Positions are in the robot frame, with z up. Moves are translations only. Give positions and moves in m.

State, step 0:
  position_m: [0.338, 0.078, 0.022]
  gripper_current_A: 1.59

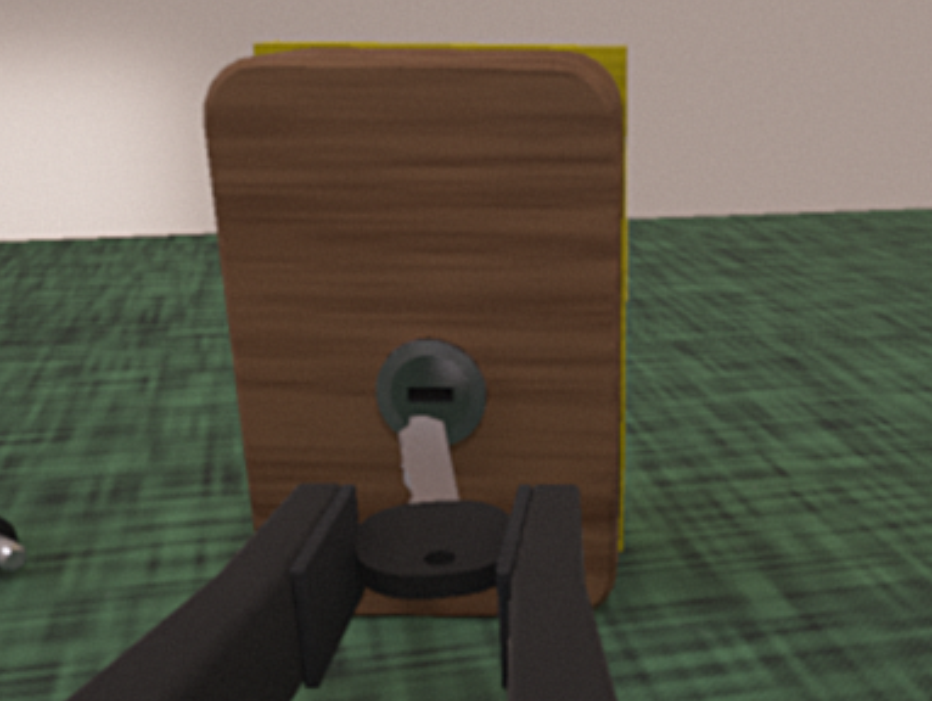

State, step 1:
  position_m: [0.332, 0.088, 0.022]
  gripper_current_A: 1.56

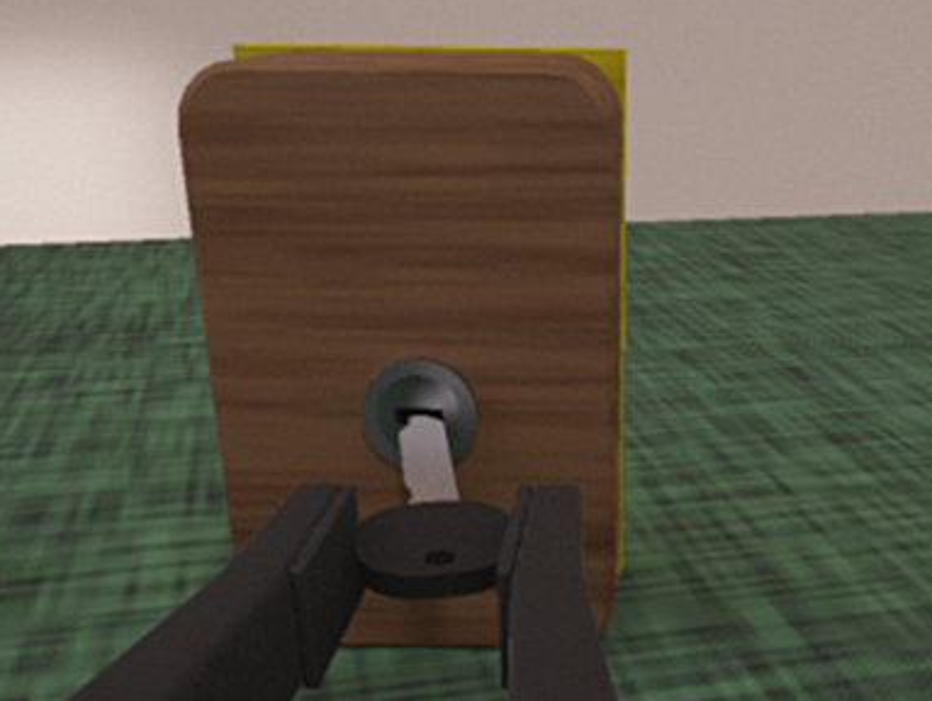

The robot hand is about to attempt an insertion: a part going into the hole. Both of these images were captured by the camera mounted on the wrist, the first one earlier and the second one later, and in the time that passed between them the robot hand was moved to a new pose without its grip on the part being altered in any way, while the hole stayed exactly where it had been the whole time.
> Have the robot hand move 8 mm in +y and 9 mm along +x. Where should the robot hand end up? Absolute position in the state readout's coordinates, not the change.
[0.341, 0.096, 0.022]

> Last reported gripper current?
1.56 A
